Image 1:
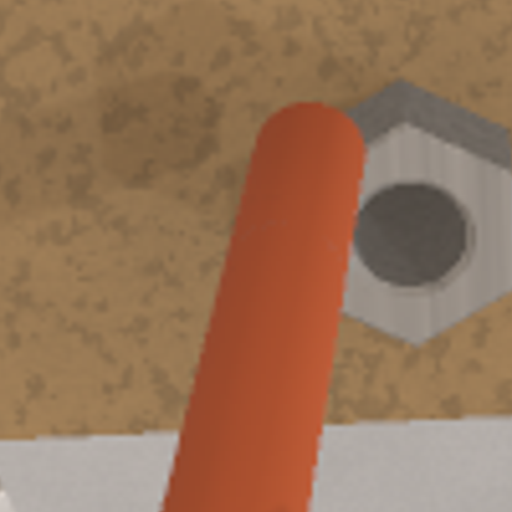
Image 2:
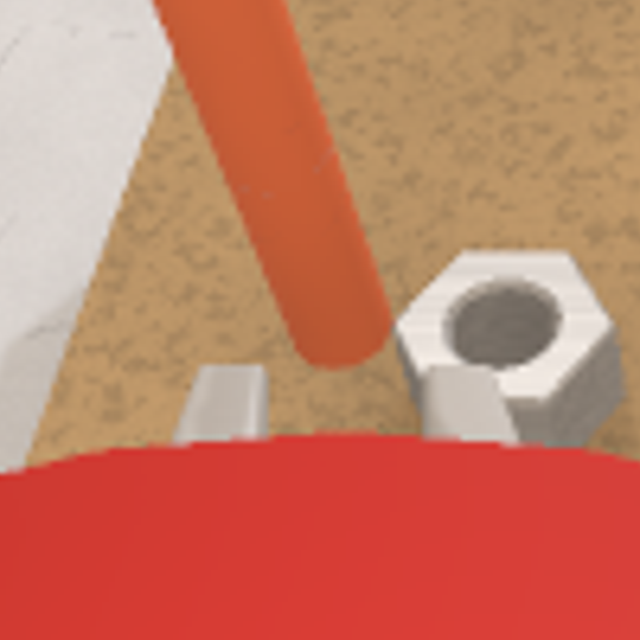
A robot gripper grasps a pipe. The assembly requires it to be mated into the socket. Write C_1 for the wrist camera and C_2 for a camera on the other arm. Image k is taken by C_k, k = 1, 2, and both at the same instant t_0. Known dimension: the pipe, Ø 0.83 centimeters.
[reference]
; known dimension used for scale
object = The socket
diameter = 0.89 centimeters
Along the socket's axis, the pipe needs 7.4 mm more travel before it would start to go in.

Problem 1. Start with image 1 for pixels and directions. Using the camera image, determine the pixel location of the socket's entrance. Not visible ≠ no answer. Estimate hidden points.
(410, 238)
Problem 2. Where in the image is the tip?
(310, 153)
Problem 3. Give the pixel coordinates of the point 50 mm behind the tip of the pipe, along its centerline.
(238, 496)
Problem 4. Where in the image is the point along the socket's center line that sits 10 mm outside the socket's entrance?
(414, 296)
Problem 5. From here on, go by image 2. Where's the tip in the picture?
(342, 327)
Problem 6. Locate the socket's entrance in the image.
(501, 323)
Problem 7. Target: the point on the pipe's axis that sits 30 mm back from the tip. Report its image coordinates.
(243, 66)
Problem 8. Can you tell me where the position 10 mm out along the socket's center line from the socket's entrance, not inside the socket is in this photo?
(483, 240)
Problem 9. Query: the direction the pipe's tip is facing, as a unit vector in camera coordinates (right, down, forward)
[0.22, 0.57, 0.79]
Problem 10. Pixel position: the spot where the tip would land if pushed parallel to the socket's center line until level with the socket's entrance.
(360, 386)
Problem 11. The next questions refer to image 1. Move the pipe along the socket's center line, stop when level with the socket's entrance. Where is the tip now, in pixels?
(310, 114)
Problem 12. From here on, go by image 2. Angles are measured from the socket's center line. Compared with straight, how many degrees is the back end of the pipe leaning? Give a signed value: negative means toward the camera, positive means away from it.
-4.2°
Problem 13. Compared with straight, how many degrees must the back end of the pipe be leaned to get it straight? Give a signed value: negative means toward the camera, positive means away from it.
+4.2°
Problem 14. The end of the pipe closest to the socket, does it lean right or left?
It leans right.
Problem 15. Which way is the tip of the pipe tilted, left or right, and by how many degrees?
Right, 2.0 degrees
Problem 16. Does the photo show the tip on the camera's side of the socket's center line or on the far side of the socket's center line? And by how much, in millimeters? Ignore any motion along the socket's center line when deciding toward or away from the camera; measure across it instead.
Camera's side, 3 mm
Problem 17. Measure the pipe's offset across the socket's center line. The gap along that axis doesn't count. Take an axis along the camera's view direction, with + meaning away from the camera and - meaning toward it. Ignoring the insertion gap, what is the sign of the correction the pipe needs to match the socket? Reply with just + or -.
+
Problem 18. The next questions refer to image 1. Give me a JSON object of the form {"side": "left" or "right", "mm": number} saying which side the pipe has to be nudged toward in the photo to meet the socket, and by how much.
{"side": "right", "mm": 7}
